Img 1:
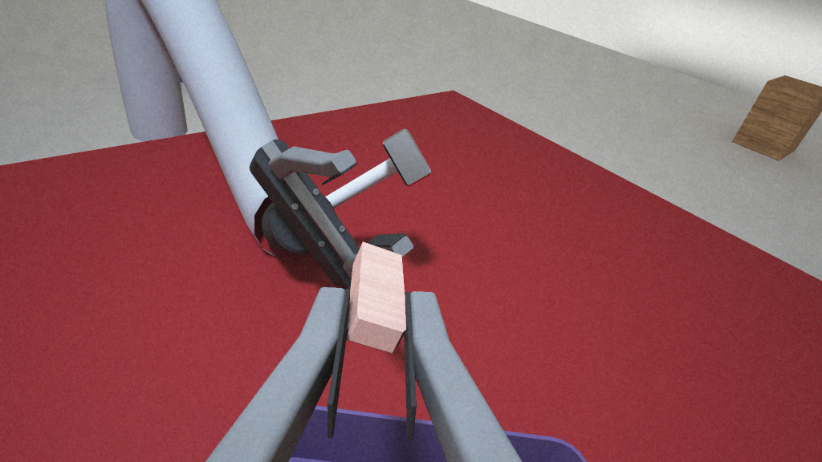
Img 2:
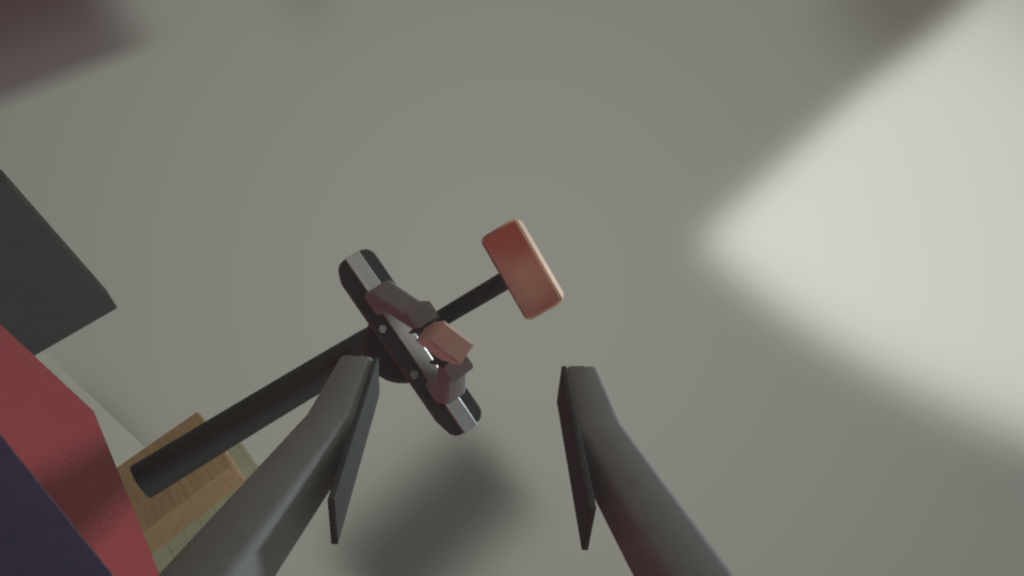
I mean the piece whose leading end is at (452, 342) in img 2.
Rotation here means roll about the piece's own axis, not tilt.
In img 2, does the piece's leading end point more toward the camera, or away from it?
toward

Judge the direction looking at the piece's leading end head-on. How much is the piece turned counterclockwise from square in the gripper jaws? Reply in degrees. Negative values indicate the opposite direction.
+19

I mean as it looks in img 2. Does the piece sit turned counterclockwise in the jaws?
yes
